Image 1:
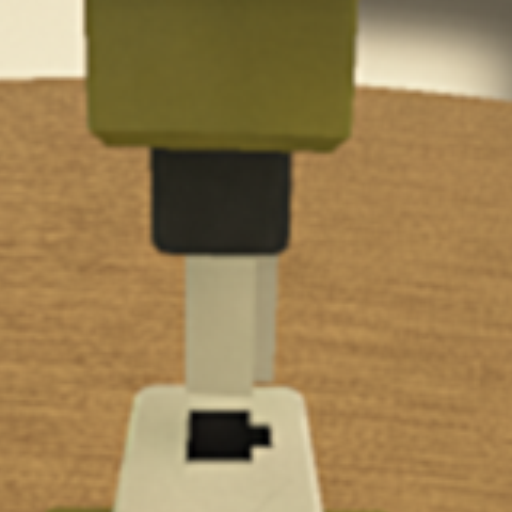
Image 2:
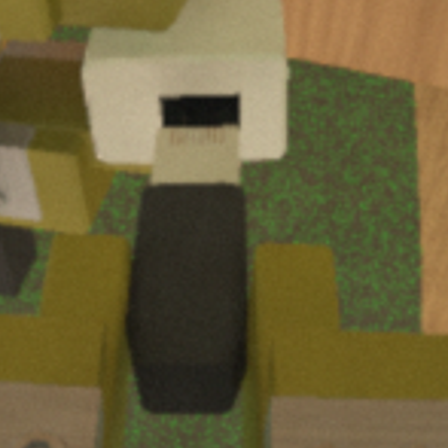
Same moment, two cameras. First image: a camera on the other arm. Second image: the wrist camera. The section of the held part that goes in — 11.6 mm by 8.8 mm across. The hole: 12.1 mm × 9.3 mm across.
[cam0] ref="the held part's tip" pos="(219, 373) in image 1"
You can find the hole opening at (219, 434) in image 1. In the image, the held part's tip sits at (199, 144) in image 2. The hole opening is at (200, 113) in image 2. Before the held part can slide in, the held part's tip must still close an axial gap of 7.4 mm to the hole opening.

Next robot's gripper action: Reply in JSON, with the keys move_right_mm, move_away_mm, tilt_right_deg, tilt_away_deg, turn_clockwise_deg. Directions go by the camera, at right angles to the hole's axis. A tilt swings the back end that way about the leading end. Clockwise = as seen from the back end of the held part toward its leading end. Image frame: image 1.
{"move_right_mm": 0.0, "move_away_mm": 0.0, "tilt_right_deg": 0, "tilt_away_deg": 0, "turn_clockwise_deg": 0}
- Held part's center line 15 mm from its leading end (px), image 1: (220, 236)
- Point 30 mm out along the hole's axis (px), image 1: (222, 161)
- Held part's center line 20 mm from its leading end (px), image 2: (193, 244)
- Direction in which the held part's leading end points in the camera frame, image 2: [0.04, -0.73, 0.69]
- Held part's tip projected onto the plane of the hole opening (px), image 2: (200, 113)
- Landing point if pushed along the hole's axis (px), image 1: (219, 434)
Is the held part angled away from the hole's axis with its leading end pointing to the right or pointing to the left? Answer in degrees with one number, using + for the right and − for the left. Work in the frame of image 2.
0.5
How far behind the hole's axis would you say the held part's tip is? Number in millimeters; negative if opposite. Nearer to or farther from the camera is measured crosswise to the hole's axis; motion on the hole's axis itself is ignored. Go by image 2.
0.0
